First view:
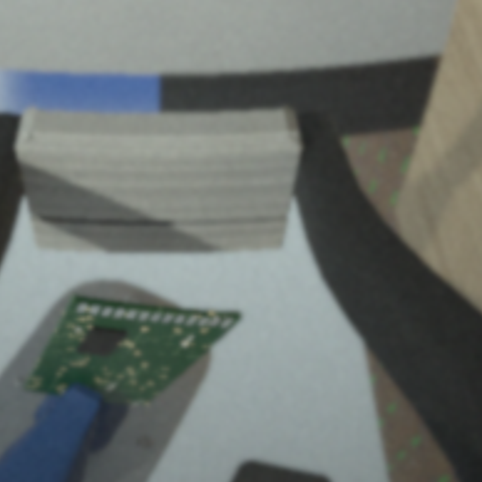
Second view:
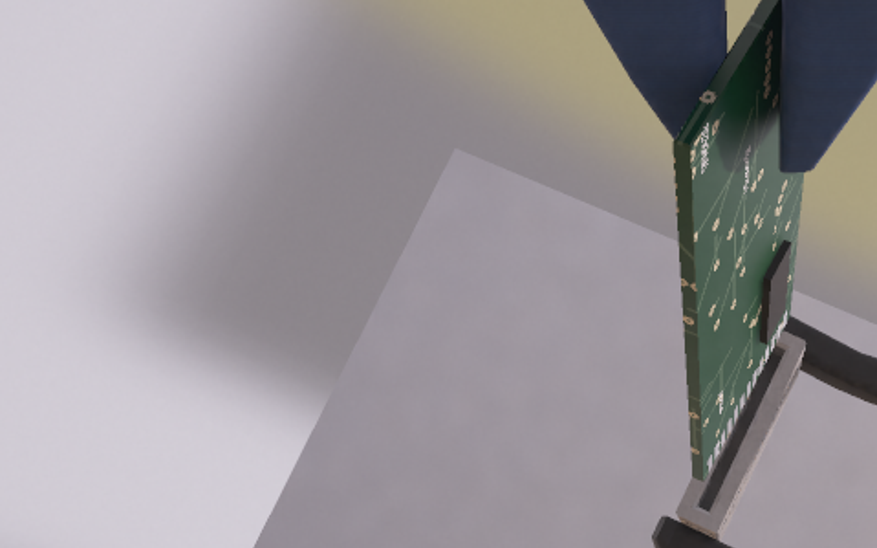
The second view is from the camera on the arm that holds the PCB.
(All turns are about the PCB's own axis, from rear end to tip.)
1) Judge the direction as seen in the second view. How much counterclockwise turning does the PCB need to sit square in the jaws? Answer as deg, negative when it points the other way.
+25
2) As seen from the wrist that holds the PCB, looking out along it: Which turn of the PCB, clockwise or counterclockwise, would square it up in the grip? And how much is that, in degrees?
Counterclockwise, 25°
